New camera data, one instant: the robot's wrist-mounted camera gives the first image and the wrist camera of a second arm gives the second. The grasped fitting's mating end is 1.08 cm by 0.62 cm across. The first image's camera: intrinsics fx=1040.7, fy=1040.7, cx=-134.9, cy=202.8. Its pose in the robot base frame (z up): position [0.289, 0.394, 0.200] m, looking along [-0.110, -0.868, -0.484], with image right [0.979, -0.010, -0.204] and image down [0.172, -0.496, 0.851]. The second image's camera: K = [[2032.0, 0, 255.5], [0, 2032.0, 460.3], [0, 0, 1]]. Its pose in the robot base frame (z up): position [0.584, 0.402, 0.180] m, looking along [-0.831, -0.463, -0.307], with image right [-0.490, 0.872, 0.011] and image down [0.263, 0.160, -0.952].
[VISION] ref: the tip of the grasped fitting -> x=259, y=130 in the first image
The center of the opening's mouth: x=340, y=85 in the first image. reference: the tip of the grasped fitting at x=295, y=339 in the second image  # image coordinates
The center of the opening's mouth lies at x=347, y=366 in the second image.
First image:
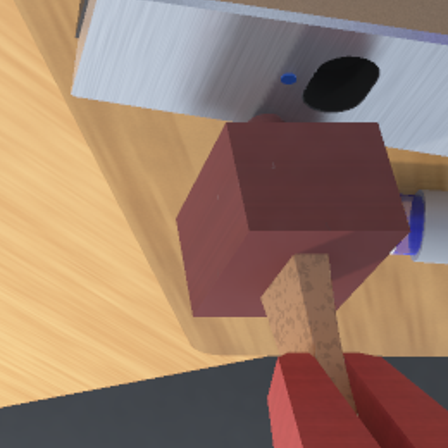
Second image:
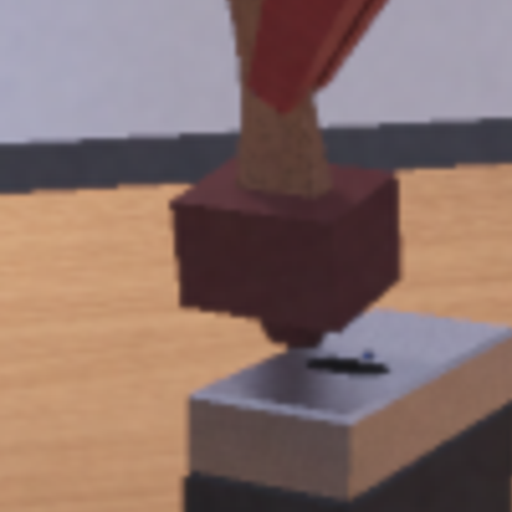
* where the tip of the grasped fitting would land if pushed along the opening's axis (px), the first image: x=259, y=126
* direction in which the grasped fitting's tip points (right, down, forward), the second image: [0.08, 0.88, 0.48]

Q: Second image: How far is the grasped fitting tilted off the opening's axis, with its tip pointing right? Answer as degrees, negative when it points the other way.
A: 4.7

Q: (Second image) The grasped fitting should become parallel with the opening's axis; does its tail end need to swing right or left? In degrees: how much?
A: right, 4.7°
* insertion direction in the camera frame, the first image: [0.20, -0.85, 0.48]

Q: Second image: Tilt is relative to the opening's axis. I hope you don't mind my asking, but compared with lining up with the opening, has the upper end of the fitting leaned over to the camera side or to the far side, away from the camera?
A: Camera side

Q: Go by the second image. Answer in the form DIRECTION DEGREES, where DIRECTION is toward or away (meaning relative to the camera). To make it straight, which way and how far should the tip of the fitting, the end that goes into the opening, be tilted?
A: toward 10.8
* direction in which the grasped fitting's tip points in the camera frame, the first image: [0.00, -0.86, 0.51]
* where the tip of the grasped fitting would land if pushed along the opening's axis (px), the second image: x=295, y=344
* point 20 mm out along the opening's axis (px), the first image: x=342, y=210

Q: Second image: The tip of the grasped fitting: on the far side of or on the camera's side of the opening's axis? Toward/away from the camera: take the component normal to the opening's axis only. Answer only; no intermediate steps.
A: far side

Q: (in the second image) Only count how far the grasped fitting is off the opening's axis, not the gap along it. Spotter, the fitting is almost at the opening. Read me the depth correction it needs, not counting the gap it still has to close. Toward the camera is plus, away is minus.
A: +11.8 mm
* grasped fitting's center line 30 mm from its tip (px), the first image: x=302, y=317
